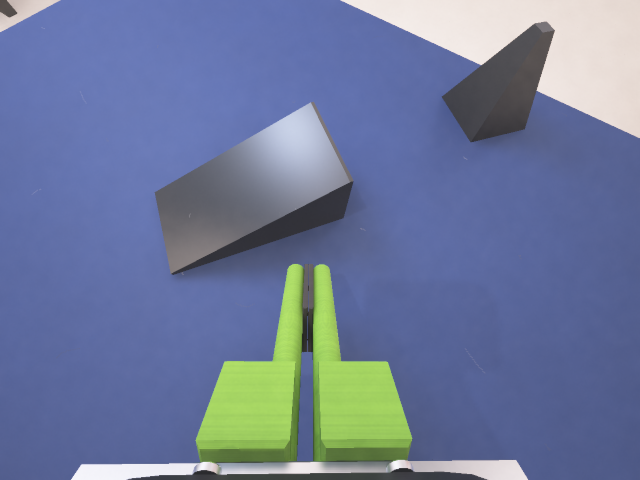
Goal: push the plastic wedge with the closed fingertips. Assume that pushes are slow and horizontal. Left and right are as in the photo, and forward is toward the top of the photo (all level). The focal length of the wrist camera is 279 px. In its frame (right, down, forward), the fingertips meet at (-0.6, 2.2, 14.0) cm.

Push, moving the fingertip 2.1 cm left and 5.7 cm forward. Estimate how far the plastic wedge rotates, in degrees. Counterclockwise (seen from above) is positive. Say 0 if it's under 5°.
0

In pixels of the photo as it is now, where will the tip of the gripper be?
(272, 184)

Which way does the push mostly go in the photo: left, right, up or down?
up
